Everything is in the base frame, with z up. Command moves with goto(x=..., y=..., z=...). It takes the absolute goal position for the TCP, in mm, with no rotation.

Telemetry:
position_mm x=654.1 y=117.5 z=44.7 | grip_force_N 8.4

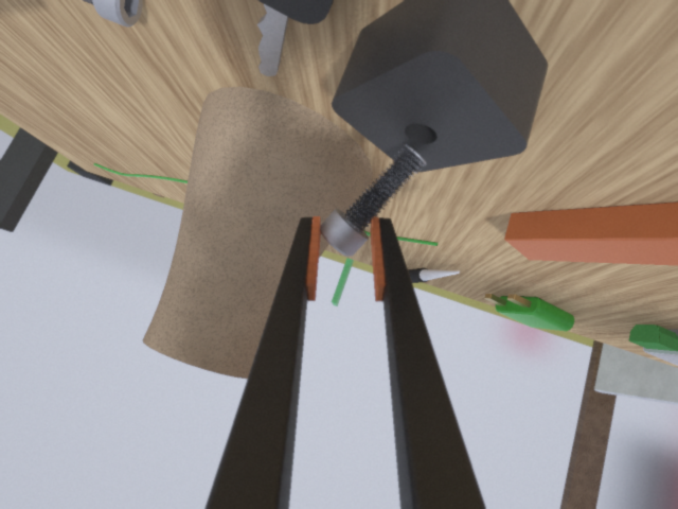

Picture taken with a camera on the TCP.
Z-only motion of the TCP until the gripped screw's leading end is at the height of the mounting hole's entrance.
goto(x=654.1, y=117.5, z=42.5)
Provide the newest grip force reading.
8.4 N
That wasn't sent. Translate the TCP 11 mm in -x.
goto(x=643.1, y=117.5, z=44.7)
